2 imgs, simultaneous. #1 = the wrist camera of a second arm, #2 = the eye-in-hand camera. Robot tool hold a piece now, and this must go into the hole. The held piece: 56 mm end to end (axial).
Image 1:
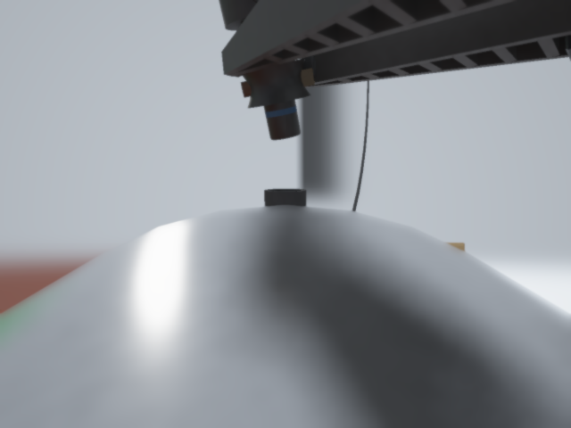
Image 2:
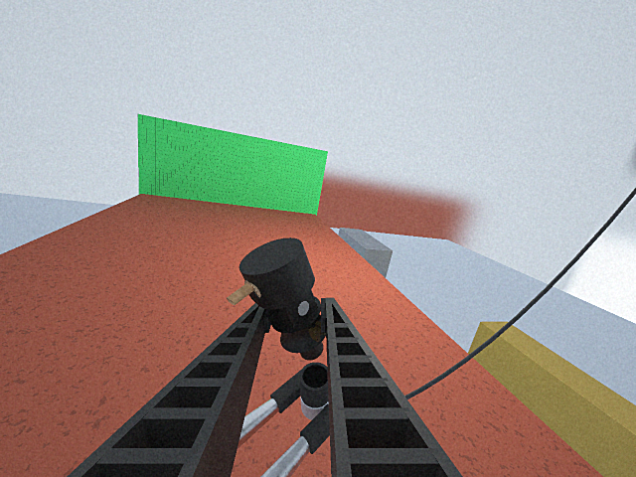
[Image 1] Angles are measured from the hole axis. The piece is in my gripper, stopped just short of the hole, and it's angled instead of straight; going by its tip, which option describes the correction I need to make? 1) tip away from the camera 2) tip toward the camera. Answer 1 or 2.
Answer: 2
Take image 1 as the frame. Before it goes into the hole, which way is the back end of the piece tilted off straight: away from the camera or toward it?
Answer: The back end is tilted 13° toward the camera.
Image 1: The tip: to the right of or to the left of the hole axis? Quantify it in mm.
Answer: 0.2 mm right
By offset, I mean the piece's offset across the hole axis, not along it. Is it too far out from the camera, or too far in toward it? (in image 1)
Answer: Too far in toward the camera, 2.2 mm.
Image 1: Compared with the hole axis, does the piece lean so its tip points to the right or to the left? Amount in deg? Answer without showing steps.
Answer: 11° right
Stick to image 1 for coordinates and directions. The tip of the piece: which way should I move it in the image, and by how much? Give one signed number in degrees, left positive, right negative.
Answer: 11°
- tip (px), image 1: (285, 136)
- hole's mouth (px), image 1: (285, 189)
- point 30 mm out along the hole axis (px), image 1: (285, 111)
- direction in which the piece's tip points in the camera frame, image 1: [0.19, 0.92, 0.35]
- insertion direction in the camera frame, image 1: [0.00, 0.99, 0.15]
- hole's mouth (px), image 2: (315, 375)
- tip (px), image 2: (312, 350)
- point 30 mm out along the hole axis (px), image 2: (315, 333)
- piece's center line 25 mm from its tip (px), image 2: (296, 312)
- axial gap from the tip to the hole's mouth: 20.5 mm
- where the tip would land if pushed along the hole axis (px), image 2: (312, 378)
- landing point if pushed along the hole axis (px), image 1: (285, 190)
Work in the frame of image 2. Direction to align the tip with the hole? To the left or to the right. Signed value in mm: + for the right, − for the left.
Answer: 1.5
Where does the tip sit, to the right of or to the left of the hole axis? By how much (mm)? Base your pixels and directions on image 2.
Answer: 1.5 mm left
